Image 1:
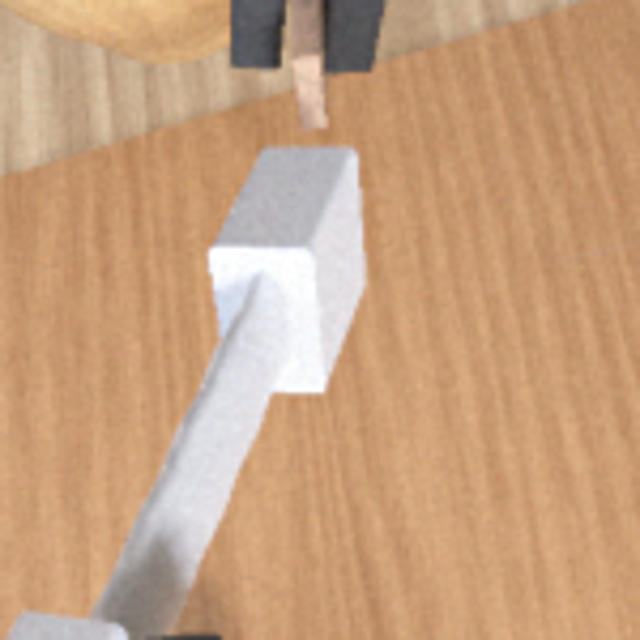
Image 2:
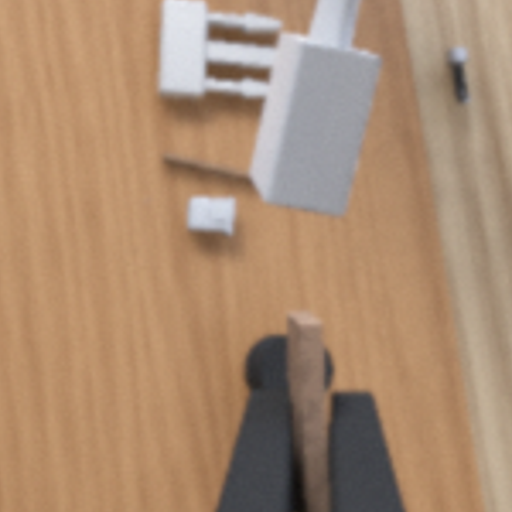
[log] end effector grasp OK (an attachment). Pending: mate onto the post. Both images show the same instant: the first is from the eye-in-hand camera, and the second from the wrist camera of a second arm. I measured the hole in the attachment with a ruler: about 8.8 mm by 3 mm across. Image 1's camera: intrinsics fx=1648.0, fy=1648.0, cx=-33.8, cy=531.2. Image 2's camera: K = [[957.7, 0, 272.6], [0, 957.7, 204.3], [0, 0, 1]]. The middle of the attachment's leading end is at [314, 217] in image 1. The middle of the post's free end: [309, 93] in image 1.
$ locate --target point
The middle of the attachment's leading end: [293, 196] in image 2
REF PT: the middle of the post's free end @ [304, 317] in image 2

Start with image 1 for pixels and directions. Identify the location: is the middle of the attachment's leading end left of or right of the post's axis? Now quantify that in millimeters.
0.2 mm right
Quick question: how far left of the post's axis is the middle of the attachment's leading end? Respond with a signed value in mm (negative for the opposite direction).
-0.2
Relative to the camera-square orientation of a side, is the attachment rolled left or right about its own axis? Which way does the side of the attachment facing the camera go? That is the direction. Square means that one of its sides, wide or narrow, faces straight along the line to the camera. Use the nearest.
left
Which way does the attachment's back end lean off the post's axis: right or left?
left
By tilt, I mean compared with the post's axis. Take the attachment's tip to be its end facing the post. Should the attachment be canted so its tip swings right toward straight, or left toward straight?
Left
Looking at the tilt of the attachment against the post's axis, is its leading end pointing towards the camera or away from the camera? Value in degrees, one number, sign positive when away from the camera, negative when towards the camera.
10
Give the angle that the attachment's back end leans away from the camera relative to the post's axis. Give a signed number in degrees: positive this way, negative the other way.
-10
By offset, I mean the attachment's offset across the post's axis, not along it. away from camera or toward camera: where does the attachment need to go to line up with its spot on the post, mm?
toward camera, 4.0 mm
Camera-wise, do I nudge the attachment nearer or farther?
nearer
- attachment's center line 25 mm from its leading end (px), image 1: [241, 381]
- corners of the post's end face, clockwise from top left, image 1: [292, 59], [318, 55], [326, 127], [301, 130]
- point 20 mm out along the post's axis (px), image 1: [312, 238]
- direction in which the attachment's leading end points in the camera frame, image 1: [0.38, -0.65, 0.66]
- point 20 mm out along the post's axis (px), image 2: [296, 127]
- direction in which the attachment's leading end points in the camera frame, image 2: [-0.22, 0.96, 0.20]
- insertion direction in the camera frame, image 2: [0.04, 1.00, 0.05]
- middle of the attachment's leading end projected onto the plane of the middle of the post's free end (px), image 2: [298, 311]
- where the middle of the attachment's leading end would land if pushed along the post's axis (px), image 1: [313, 128]
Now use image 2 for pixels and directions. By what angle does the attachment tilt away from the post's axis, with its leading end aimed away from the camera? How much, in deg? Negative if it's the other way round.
8
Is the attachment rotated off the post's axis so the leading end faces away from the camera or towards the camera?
away
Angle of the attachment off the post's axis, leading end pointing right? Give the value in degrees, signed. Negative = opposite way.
-15
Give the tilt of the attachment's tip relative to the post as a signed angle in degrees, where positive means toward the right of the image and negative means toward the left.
-15°
